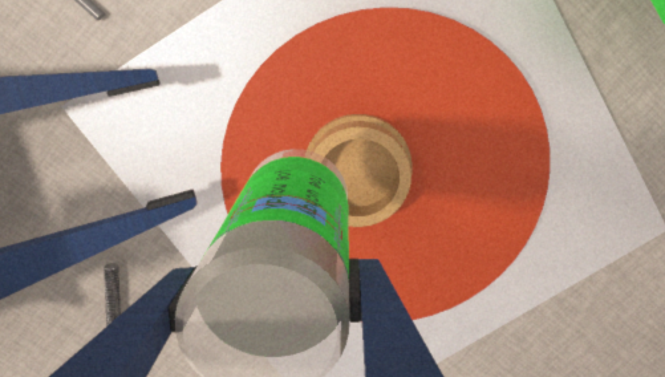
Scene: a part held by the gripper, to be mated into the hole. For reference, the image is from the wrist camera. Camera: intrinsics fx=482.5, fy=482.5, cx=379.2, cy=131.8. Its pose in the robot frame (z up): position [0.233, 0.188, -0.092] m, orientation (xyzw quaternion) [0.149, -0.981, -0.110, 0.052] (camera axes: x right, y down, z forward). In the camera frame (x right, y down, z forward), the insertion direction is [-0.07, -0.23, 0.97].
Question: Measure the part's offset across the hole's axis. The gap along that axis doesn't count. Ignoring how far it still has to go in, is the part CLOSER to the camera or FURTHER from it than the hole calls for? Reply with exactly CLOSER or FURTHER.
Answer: CLOSER
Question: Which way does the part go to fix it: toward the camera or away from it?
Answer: Away from the camera, 7.6 mm.
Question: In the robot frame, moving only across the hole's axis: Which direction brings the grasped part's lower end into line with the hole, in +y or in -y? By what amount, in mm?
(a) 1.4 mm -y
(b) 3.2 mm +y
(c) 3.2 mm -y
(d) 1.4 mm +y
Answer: b
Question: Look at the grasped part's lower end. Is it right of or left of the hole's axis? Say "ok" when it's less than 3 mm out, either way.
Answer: left
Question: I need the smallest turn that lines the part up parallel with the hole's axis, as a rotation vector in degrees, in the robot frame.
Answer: [0, 0, 0]
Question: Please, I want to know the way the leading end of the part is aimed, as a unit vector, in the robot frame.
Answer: [0.00, 0.00, -1.00]
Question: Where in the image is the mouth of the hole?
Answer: [359, 178]
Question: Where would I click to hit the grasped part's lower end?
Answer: [298, 195]
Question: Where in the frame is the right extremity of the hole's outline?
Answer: [399, 181]
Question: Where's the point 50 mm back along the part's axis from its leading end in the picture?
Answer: [274, 285]
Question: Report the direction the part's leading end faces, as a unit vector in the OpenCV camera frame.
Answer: [-0.07, -0.23, 0.97]
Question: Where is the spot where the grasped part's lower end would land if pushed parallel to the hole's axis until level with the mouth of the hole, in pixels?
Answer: [308, 156]
